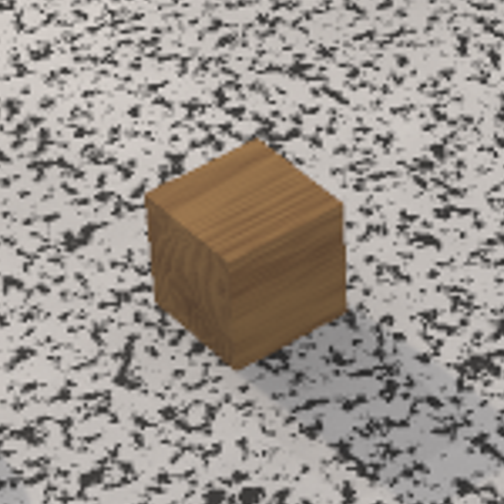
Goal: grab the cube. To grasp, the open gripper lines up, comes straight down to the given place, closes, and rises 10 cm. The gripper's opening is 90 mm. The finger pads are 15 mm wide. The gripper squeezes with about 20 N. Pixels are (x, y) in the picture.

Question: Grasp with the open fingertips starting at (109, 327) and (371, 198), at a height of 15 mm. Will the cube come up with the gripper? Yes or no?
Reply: Yes
